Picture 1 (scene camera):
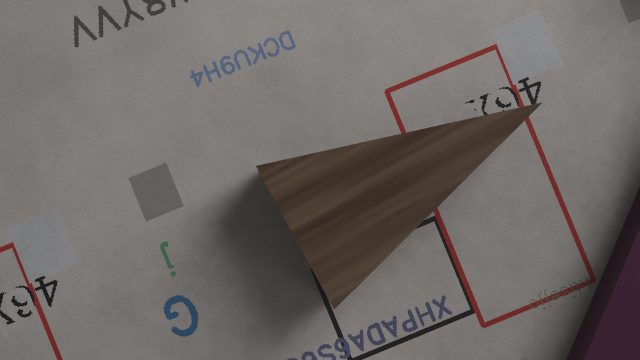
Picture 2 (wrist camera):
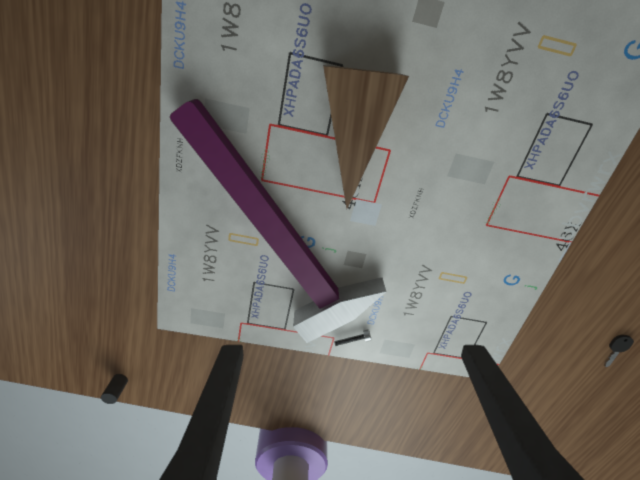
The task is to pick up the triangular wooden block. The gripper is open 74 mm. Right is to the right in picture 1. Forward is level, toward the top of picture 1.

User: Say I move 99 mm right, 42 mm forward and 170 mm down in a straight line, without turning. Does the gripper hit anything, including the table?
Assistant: No
